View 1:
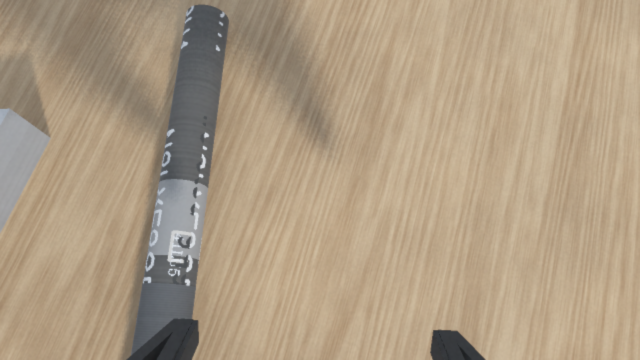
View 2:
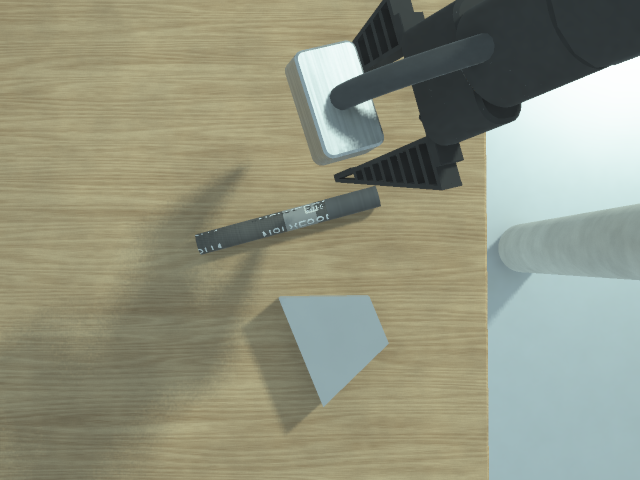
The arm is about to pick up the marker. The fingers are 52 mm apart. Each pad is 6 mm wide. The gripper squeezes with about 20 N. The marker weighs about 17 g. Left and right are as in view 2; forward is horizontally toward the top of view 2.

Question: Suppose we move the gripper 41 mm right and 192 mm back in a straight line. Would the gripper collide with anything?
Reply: No.
